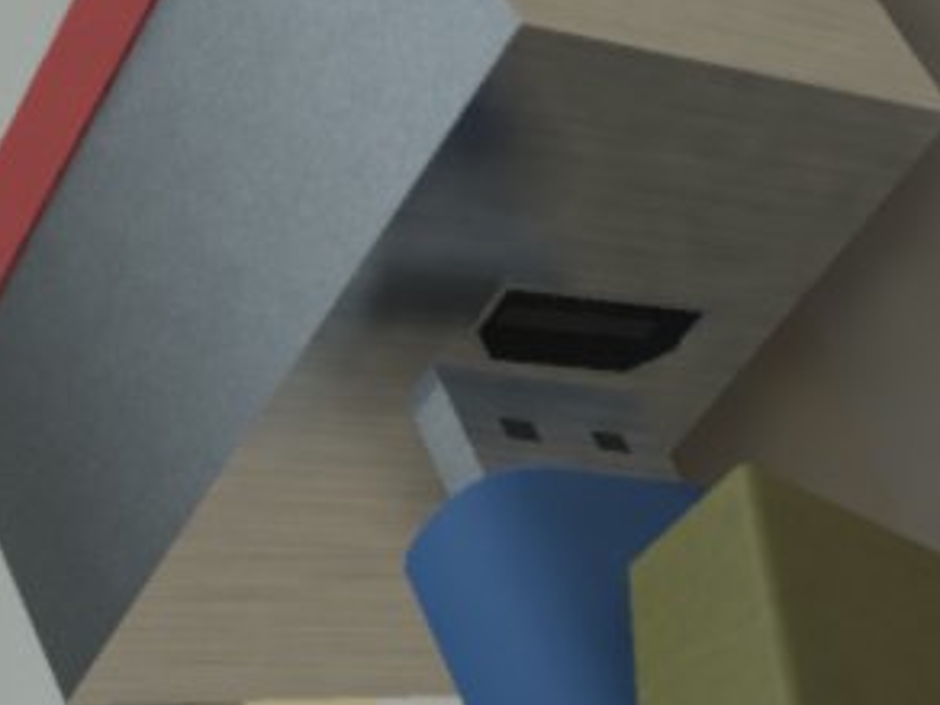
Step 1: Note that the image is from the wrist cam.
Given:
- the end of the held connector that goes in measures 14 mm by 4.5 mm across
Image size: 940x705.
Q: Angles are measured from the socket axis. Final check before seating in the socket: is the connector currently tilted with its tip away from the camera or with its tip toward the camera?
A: It is tilted with its tip 3° away from the camera.

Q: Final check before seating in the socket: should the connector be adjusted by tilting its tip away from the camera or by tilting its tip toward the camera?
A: It should be adjusted by tilting its tip 3° toward the camera.

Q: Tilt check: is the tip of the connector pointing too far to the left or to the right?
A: right

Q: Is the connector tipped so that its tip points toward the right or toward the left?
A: Its tip points toward the right.

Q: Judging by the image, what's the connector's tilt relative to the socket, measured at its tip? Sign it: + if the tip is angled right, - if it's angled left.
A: 2°

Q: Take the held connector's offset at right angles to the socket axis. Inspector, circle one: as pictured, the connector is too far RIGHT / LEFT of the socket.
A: Left

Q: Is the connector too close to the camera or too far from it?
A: Too close
